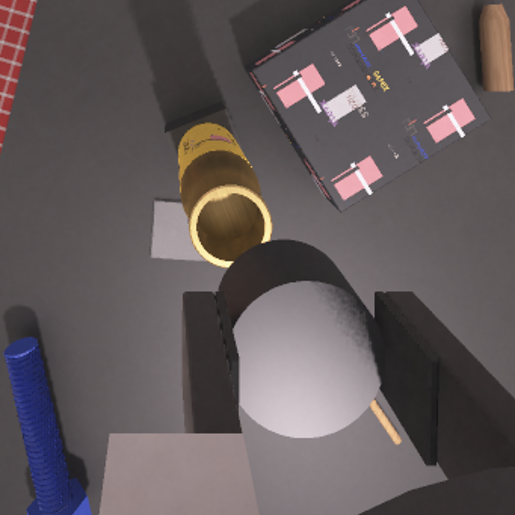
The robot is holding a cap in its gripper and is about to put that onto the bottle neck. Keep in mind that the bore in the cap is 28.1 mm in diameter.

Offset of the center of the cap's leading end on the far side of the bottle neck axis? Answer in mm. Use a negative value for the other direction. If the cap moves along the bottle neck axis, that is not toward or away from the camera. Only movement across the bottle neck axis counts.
+5.1
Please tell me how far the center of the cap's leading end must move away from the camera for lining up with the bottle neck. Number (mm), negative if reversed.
-5.1
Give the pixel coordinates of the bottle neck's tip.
(230, 227)
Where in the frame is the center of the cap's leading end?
(282, 304)
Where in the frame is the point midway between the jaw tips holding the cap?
(298, 334)
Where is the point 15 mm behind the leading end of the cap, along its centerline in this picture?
(297, 339)
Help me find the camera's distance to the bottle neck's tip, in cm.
19.5 cm
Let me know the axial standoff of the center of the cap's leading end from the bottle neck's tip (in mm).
48.1
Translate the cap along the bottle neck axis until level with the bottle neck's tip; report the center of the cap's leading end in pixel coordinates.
(253, 235)
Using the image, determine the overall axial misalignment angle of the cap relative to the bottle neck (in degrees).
2
